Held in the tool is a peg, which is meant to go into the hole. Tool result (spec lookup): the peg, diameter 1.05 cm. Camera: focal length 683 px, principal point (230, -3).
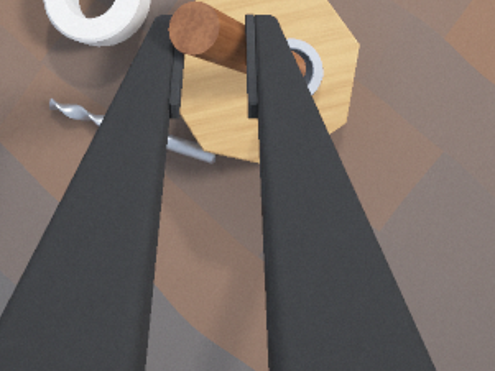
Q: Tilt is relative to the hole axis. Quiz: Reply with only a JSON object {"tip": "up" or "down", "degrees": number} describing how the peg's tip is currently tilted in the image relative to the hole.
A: {"tip": "down", "degrees": 2}
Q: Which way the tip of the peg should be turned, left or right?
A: It should be turned to the left.
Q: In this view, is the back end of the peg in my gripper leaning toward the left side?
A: Yes
